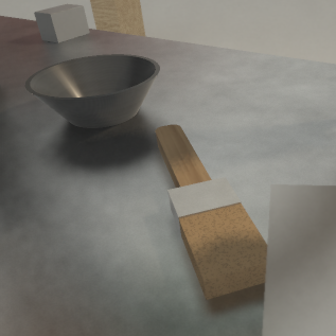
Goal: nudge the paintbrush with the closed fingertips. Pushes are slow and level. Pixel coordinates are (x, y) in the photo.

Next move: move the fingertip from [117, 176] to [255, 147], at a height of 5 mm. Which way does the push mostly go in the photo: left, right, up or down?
right

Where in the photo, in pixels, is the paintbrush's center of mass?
[199, 196]

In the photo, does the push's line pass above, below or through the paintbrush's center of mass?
Above it

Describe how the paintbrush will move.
It slides, and turns clockwise by about 40° (seen from above).
